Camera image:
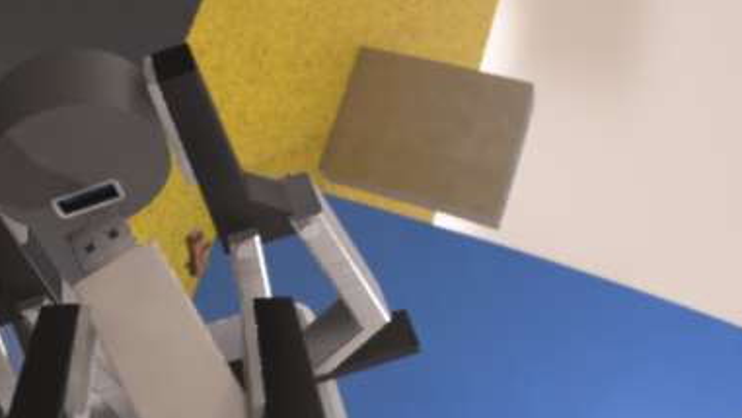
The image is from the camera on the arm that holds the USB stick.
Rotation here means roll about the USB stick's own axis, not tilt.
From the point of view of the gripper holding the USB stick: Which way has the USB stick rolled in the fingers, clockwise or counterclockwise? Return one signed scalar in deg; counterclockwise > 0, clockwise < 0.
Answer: +11

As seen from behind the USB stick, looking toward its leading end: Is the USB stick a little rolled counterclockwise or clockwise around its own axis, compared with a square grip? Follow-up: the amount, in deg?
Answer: 11 degrees counterclockwise
